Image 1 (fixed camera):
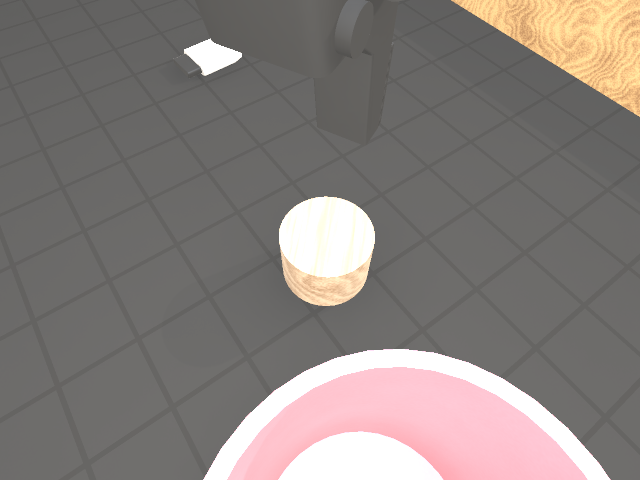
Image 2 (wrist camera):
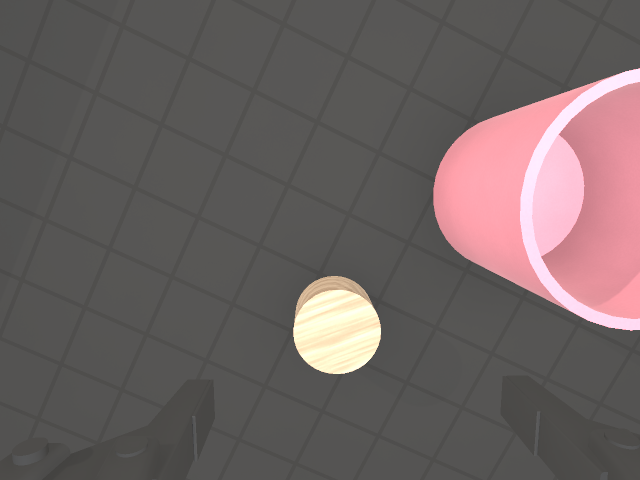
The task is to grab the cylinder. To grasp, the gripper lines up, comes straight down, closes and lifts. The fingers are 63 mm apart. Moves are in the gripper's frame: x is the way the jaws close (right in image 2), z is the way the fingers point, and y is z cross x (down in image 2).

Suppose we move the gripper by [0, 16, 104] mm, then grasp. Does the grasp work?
Yes.

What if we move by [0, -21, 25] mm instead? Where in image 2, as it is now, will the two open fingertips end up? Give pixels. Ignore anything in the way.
[232, 277] and [465, 276]

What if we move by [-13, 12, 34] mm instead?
[197, 379] and [406, 377]

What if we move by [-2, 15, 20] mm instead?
[226, 415] and [459, 411]
